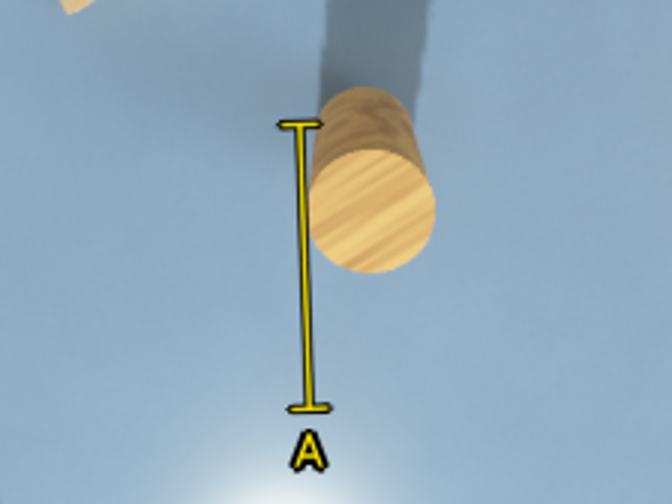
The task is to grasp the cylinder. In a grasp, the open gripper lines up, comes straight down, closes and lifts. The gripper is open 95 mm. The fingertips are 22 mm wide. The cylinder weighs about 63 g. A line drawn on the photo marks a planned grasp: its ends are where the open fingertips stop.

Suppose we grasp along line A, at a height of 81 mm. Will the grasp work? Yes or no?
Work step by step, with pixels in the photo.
Open fingertips: (299, 124) and (309, 408)
Way in: clear.
The fingers overlap it by 16 mm from their tips.
They only catch its edge, so the first finger pushes it aside.
Answer: No
